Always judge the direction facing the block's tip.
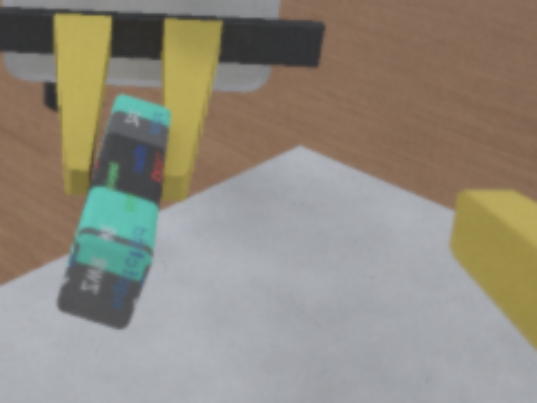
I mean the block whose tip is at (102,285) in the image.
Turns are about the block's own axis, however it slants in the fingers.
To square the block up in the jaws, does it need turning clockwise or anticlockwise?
Anticlockwise
